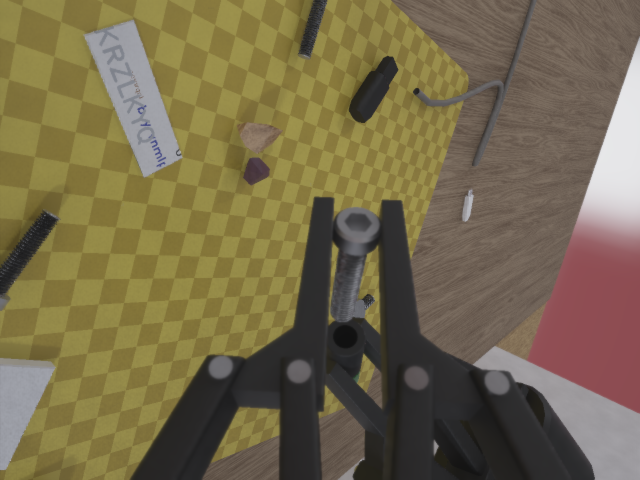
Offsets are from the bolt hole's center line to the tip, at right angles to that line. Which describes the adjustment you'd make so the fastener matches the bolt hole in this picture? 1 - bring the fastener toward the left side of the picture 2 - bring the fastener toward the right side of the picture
2
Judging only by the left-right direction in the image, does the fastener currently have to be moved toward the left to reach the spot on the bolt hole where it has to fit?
No
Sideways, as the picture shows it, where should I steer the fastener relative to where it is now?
Further right
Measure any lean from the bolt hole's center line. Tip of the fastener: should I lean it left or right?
Right.
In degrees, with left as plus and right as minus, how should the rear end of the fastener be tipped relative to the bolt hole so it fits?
+3.6°
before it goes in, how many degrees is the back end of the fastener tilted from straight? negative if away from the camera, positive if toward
-7.3°
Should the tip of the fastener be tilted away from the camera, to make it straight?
Yes
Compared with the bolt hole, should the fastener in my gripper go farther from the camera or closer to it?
It should go closer to the camera.
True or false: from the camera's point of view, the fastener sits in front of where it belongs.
False
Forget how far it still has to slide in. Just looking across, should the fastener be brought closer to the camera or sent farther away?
closer
